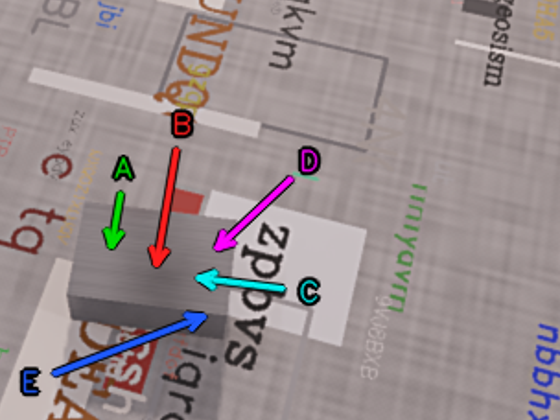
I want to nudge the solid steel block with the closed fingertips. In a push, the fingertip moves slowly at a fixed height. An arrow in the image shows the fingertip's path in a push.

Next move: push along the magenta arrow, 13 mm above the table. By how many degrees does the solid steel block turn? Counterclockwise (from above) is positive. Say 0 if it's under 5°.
-19
